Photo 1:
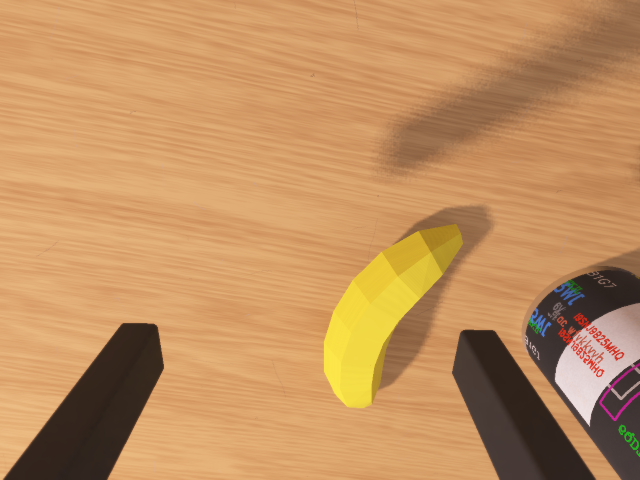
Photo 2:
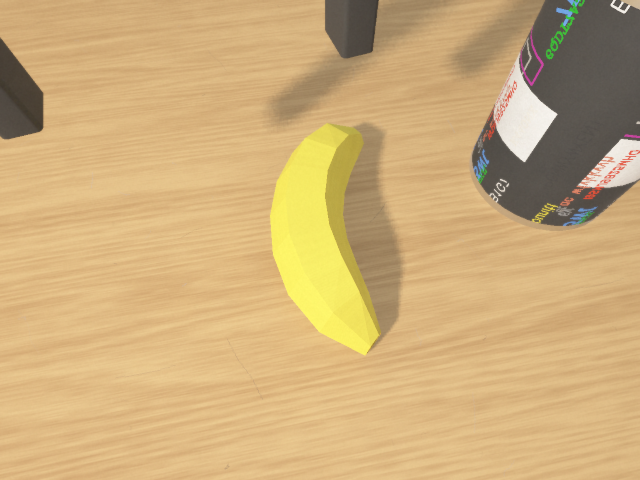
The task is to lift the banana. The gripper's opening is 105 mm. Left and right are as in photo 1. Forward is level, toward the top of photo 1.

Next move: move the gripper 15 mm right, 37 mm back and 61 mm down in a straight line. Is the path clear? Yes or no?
Yes
